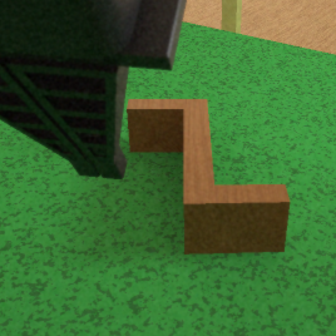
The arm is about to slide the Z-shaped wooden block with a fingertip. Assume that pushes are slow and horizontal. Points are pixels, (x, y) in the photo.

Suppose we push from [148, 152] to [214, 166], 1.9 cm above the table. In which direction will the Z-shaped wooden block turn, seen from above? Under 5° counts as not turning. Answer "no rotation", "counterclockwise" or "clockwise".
no rotation
